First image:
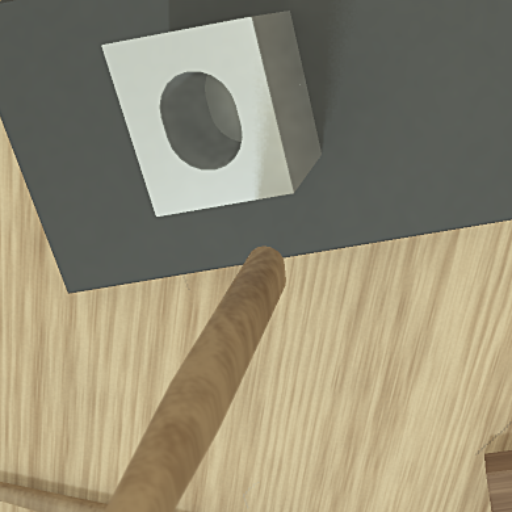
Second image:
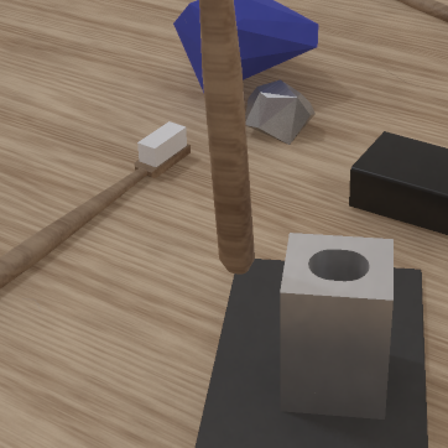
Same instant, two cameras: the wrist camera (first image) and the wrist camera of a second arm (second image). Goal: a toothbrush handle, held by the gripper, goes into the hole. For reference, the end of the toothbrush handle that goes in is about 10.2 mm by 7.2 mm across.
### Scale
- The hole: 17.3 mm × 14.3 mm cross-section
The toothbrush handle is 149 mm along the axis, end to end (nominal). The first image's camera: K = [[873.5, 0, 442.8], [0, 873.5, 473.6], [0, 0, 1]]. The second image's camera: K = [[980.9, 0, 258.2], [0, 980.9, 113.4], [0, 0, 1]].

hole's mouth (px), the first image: (201, 122)
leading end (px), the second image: (237, 269)

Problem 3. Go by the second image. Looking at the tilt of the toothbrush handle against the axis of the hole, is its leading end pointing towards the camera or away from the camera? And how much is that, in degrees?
0.9 deg towards
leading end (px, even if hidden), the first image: (270, 265)
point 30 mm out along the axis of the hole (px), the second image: (341, 175)

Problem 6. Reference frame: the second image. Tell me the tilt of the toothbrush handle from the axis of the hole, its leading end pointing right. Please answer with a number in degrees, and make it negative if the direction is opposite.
2.5
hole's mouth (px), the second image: (338, 264)
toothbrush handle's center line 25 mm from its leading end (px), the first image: (246, 311)
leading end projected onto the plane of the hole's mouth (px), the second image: (237, 271)

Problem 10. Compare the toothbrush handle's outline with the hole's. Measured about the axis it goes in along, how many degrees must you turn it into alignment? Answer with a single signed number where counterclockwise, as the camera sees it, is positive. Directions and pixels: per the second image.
+9.4 degrees

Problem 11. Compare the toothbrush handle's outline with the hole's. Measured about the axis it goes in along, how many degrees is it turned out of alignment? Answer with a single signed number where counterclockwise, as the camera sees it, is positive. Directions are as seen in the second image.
-9.4 degrees
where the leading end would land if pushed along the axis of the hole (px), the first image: (271, 263)

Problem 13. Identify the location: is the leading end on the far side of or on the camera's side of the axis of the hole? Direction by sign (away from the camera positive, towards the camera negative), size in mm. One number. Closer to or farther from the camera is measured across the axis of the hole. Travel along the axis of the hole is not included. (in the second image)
-3.4

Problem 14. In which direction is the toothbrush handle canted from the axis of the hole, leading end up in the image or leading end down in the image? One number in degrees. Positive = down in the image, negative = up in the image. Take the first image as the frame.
-2.6

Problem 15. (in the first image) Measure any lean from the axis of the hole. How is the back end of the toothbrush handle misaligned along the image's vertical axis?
Tilted down
